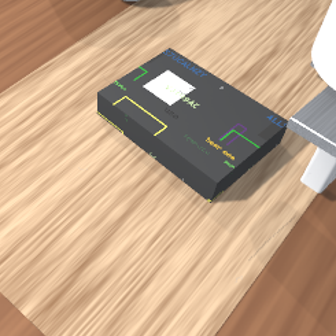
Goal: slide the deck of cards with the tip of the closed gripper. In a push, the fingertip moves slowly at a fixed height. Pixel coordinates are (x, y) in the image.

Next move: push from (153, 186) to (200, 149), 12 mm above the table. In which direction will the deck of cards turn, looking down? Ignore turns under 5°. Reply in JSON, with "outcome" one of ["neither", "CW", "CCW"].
{"outcome": "CCW"}
